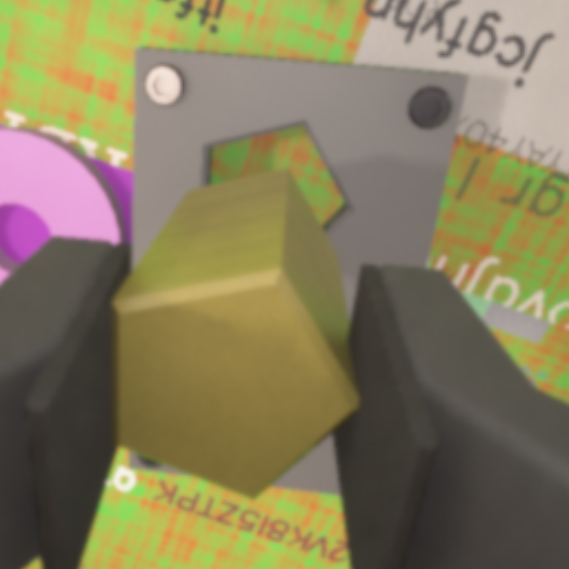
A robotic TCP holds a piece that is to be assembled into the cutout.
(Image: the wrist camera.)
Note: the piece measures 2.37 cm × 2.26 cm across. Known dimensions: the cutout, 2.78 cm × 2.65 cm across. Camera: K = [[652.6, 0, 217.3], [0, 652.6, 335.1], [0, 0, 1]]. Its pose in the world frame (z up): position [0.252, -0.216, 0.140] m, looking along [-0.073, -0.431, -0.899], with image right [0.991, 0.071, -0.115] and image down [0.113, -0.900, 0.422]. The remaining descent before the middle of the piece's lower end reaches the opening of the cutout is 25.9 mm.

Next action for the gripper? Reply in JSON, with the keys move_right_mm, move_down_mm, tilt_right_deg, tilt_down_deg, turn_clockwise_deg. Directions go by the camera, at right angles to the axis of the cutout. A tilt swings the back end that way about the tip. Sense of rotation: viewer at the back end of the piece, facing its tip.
{"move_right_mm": 1.1, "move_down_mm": -0.1, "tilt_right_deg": 0, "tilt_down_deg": 0, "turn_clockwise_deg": 0}

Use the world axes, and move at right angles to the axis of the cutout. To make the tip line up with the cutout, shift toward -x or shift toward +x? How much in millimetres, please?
1.1 mm +x

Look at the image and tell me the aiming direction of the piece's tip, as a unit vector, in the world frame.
[0.00, 0.00, -1.00]

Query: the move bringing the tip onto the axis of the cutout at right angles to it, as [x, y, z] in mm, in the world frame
[1.1, 0.2, 0.0]

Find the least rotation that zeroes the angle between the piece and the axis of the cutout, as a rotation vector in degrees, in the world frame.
[0, 0, 0]

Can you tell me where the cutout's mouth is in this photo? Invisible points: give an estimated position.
(268, 202)

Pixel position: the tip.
(253, 244)

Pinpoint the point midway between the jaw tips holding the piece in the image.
(237, 339)

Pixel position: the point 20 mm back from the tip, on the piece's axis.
(243, 293)

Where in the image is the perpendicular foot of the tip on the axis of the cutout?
(261, 244)

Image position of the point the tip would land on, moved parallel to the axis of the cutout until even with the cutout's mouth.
(262, 202)

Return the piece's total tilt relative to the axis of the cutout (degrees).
0
